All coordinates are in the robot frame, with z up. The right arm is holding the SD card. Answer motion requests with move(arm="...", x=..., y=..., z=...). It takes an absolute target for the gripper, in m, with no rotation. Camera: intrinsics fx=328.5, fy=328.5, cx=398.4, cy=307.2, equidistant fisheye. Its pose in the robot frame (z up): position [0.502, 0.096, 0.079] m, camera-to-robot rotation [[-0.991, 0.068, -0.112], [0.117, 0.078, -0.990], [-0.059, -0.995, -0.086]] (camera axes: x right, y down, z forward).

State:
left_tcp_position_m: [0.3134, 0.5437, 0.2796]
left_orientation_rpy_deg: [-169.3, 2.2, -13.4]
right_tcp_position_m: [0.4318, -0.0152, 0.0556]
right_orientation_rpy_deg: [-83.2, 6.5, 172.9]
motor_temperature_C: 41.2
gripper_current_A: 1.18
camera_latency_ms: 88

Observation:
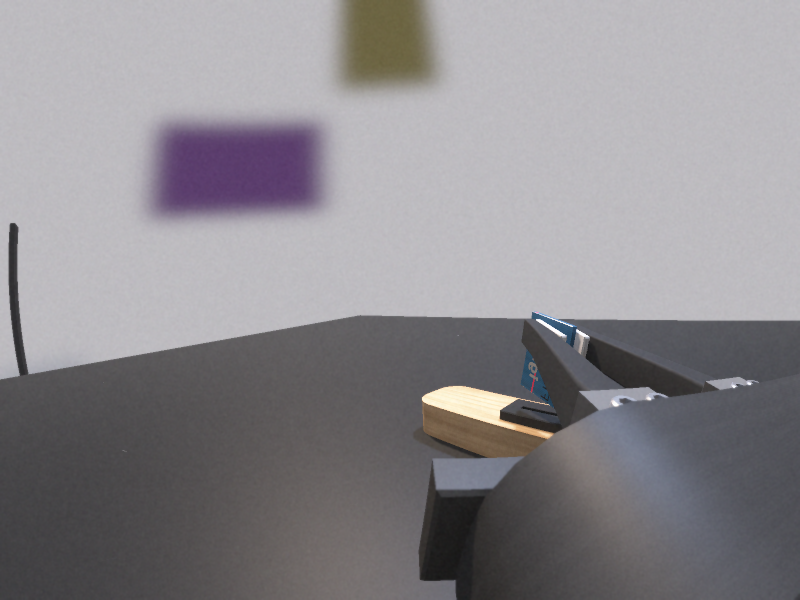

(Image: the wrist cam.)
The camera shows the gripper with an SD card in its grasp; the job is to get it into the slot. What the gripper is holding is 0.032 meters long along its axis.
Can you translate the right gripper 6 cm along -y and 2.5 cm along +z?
move(arm="right", x=0.4318, y=-0.0752, z=0.0806)
